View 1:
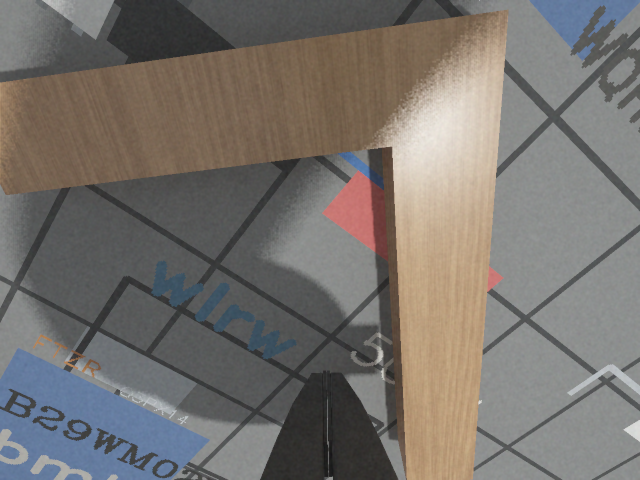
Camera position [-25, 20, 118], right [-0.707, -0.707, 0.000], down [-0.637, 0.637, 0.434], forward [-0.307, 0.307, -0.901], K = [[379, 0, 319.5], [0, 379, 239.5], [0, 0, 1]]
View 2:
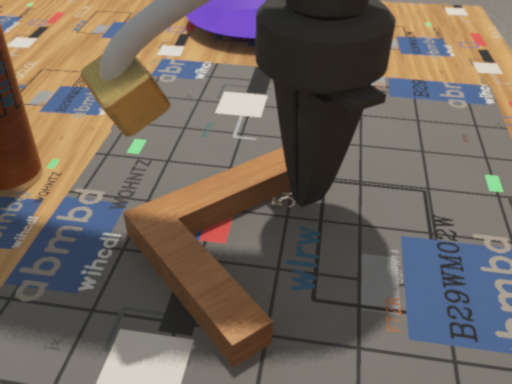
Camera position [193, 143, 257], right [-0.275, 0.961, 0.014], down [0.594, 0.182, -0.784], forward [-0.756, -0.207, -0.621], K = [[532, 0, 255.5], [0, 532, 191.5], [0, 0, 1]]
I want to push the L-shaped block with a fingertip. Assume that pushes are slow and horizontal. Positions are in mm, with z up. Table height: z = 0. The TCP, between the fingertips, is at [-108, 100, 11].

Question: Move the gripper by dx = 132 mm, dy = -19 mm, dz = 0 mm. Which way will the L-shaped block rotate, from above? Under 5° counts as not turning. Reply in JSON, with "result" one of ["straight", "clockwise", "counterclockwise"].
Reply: {"result": "clockwise"}
